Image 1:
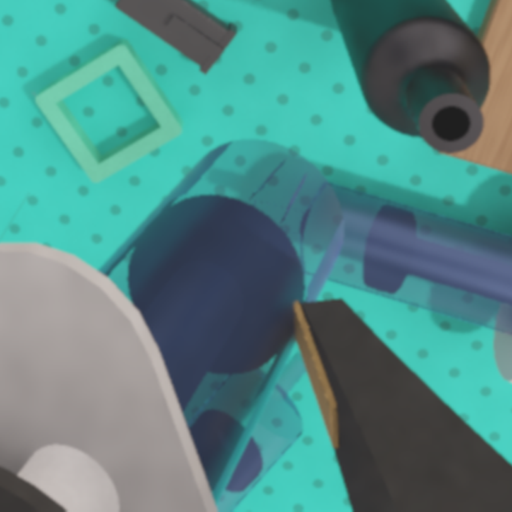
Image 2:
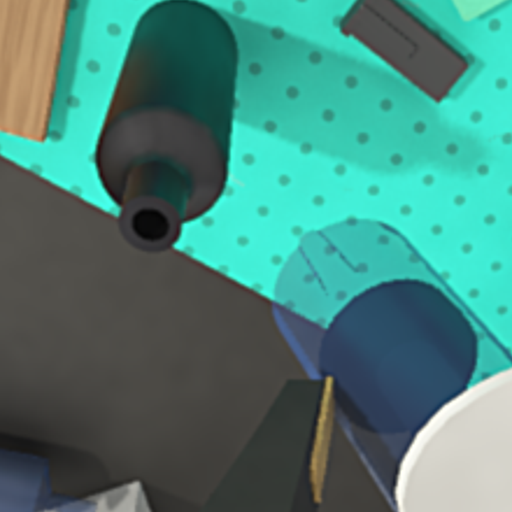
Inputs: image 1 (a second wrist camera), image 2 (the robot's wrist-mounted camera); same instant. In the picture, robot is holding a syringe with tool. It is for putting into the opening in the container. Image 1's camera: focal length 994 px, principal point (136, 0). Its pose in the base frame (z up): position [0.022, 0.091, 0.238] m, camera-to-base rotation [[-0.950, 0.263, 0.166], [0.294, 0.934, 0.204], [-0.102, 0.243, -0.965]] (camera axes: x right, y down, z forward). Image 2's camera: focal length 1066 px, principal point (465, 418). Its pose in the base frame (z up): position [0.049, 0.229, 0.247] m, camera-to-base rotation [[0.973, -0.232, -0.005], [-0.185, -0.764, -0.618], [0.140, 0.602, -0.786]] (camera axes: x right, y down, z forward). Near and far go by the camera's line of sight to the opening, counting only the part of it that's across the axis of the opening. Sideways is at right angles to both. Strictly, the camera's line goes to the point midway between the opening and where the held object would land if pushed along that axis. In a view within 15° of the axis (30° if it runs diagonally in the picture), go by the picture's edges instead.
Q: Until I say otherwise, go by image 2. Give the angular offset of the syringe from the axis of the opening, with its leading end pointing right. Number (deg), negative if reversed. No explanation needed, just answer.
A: -18
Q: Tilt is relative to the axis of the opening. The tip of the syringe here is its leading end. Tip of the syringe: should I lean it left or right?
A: Right.
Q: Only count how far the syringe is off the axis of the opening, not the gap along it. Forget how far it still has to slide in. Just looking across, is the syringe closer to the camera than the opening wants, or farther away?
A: closer
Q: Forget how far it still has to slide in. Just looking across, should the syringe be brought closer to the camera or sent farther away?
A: farther away
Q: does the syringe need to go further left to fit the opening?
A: yes
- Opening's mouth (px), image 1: (451, 123)
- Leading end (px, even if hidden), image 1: (291, 172)
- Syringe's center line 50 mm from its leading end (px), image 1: (164, 356)
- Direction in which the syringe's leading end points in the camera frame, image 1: [0.41, -0.24, 0.88]
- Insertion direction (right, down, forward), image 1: [0.10, -0.24, 0.96]
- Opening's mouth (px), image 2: (150, 224)
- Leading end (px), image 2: (311, 242)
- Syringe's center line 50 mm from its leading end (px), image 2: (451, 425)
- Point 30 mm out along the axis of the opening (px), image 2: (130, 323)
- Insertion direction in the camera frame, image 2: [-0.14, -0.60, 0.79]
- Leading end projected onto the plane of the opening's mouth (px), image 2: (309, 207)
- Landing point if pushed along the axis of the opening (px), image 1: (288, 142)
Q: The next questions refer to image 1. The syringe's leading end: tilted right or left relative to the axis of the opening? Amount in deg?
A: Right, 17 degrees
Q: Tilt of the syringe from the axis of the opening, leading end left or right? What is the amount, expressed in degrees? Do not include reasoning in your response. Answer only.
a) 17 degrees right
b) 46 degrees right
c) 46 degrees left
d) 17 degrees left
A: a
